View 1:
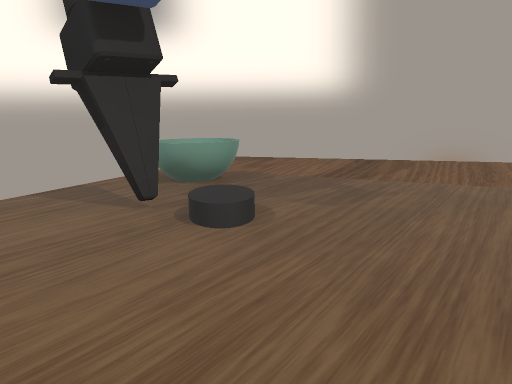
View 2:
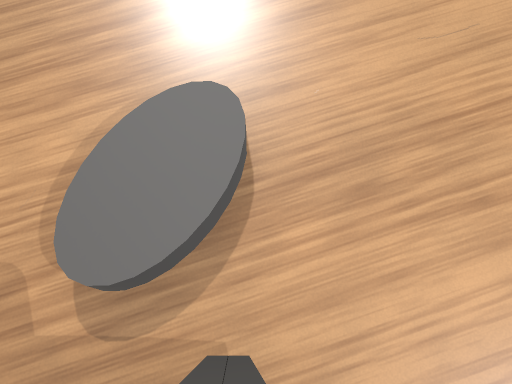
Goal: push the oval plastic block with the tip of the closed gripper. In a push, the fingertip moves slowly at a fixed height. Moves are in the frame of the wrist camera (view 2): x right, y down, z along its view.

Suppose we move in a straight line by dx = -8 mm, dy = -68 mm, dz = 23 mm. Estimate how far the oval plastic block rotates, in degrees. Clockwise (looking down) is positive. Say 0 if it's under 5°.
-31

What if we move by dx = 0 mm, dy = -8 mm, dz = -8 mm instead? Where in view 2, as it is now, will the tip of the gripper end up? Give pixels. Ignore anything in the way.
(226, 349)
